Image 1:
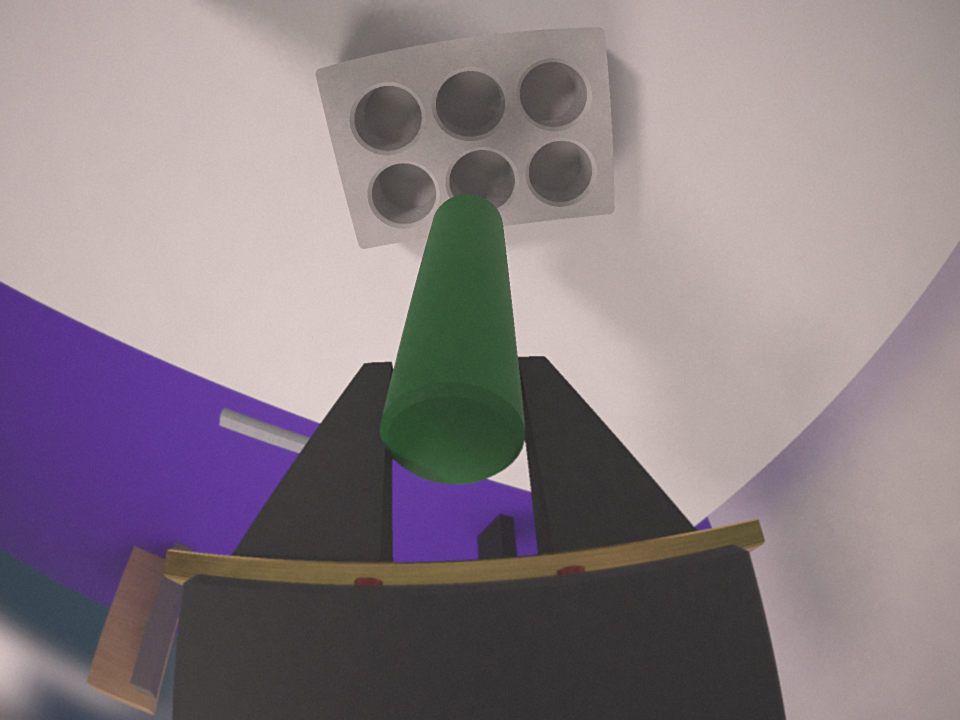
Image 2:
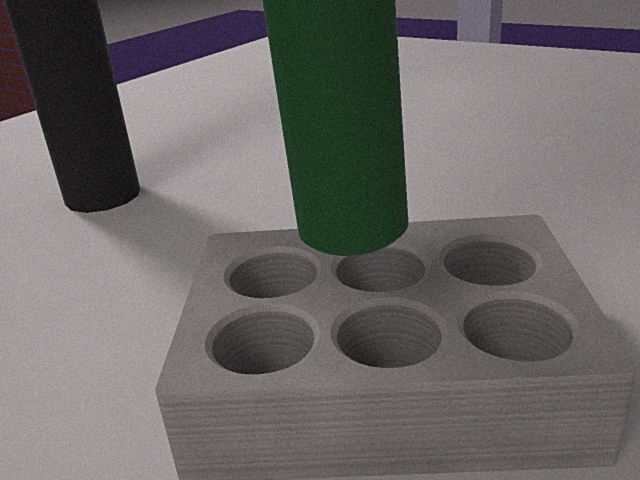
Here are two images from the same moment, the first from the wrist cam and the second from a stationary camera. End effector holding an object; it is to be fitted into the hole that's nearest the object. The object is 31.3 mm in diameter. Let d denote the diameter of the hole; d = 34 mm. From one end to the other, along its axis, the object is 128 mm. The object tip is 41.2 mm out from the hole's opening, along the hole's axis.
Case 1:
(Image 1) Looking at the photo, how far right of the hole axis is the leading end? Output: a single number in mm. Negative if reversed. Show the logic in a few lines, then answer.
Leading end at (467, 226), hole at (482, 182)
Gap along the axis ≈ 41.2 mm
Pushed straight in, it lands at (466, 199)
Its miss has a component of 18.0 px left
Scale that way ≈ 1.94 px/mm
Offset = 18.0 / 1.94 = 9.3 mm
So: -9.3
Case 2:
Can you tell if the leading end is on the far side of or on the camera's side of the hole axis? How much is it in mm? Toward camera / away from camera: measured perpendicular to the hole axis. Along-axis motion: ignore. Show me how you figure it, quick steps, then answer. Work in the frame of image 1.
Image 1: leading end at (467, 226), hole at (482, 182)
Image 2: leading end at (353, 231), hole at (388, 329)
Let g be the gap along the axis, d the offset away from image 1's camera, and s the offset to the right in image 1
s ≈ -9.3 mm
In image 1 it looks 18.2 mm out along the axis: 0.26 g + 0.96 d + 0.07 s = 18.2
In image 2 it looks 27.8 mm out along the axis: 0.8 g - 0.6 d + 0.01 s = 27.8
Solving: g = 41.2 mm, d = 8.5 mm
So: 8.5 mm to the far side
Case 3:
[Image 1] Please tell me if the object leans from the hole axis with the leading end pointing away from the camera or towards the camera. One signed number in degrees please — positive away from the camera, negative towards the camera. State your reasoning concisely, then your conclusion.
Leading end at (467, 226)
50 mm back along its center line: (463, 276)
If it were straight, that would be at (470, 276)
The difference has a component of 0.7 px towards the camera
At about 2.57 px/mm, that's 0.7 / 2.57 = 0.3 mm
Its tail end leans asin(0.3 / 50) = 0° that way
So: 0
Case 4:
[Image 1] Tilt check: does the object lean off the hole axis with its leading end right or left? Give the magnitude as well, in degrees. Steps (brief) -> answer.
Leading end at (467, 226)
50 mm back along its center line: (463, 276)
If it were straight, that would be at (470, 276)
The difference has a component of 6.6 px left
At about 2.88 px/mm, that's 6.6 / 2.88 = 2.3 mm
Its tail end leans asin(2.3 / 50) = 3° that way, so its leading end points right
So: 3 degrees right
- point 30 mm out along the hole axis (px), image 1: (485, 199)
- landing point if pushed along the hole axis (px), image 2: (360, 346)
